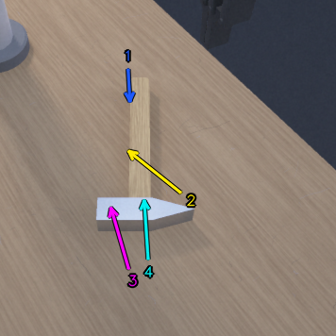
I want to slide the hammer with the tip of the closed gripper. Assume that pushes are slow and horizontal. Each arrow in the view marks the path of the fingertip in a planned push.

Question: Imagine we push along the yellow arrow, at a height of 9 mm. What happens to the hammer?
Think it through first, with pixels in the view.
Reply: The push goes from (180, 192) to (128, 151).
In the view, it goes mostly left.
The center of mass is at (136, 205).
The push's line passes above the center of mass.
Pushing left, above the center of mass, turns it counterclockwise.
Answer: It slides, and turns counterclockwise by about 25° (seen from above).
